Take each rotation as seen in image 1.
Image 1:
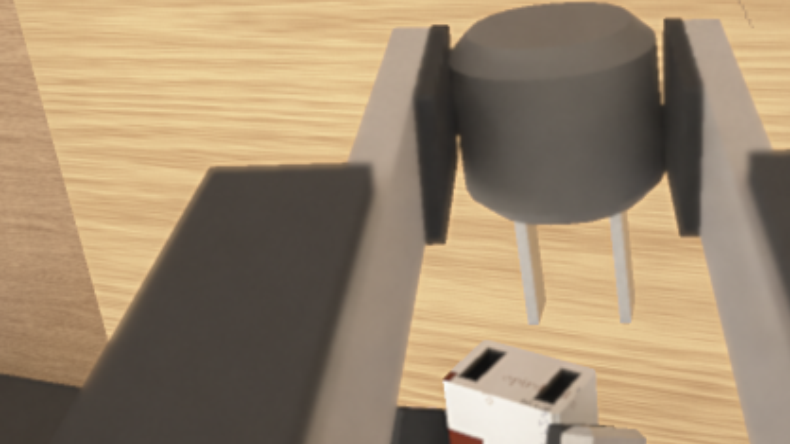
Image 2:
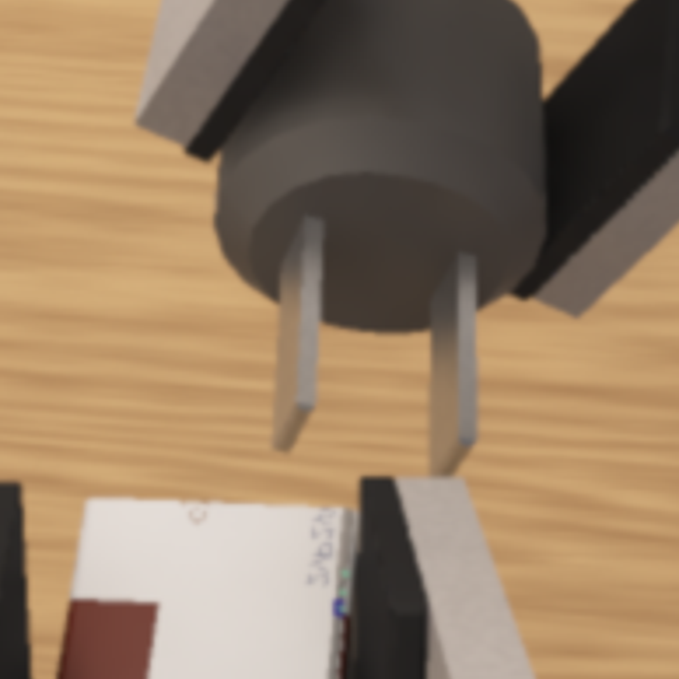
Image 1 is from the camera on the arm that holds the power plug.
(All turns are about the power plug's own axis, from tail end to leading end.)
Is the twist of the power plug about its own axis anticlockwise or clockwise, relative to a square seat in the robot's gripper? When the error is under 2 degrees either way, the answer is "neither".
Clockwise
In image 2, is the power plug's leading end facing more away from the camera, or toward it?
Toward
